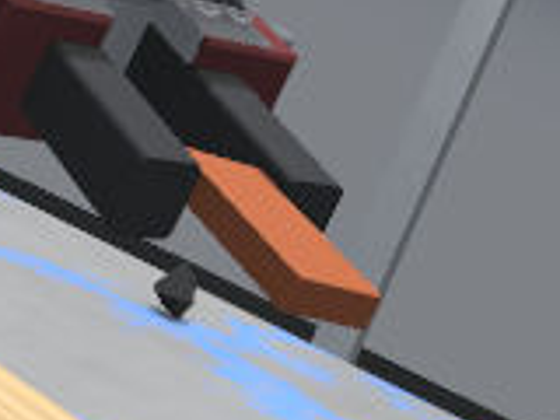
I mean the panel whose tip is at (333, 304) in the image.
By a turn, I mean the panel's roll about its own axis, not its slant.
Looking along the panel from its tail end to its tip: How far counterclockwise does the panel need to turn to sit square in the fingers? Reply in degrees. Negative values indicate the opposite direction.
-5.7
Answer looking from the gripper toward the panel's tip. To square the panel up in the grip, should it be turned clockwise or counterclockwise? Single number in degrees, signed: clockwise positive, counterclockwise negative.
+5.7
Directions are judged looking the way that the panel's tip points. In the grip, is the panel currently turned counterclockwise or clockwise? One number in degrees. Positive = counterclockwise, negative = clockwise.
+5.7
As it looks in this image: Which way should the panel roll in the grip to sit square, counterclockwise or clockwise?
Counterclockwise
